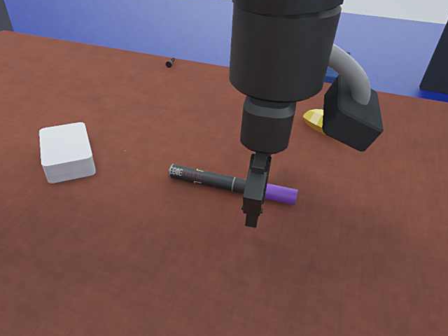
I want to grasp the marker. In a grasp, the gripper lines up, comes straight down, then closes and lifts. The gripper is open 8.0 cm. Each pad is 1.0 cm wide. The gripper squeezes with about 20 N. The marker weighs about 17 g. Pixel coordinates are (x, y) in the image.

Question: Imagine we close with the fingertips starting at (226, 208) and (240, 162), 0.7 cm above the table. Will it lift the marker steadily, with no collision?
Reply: Yes
